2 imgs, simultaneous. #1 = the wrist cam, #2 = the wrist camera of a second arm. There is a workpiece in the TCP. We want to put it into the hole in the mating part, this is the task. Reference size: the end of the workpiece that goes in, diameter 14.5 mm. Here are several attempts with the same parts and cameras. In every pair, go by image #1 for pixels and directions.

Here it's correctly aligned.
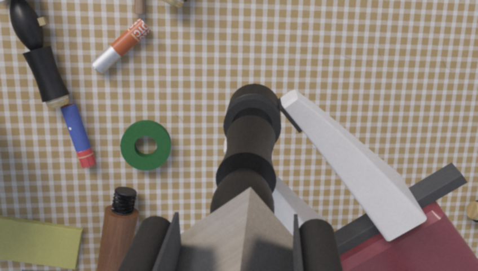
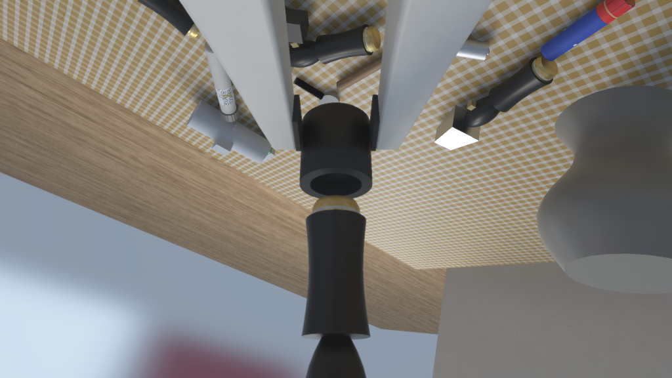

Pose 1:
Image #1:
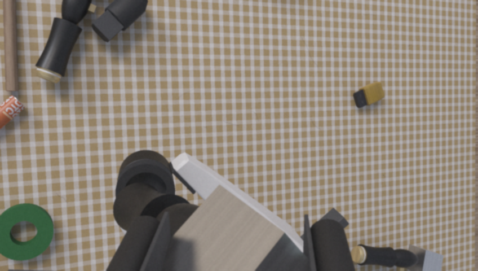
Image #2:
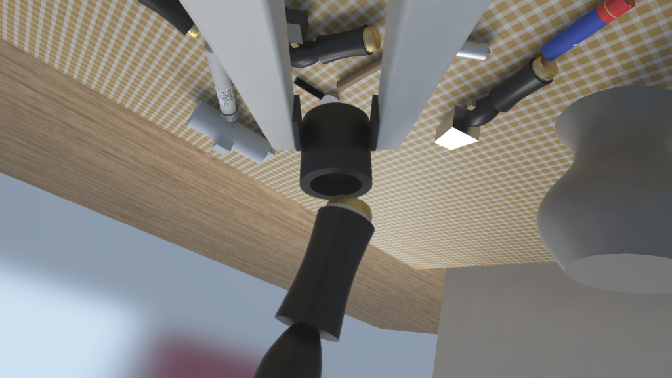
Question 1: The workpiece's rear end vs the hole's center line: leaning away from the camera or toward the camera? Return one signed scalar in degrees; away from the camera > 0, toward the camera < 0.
-12
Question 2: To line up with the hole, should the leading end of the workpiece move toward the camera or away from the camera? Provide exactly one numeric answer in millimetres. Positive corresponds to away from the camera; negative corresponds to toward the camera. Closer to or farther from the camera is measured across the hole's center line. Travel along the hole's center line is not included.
-3
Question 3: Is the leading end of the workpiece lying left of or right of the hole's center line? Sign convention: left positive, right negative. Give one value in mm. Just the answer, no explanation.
4
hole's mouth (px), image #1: (145, 192)
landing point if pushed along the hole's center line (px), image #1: (134, 199)
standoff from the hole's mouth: 7 mm
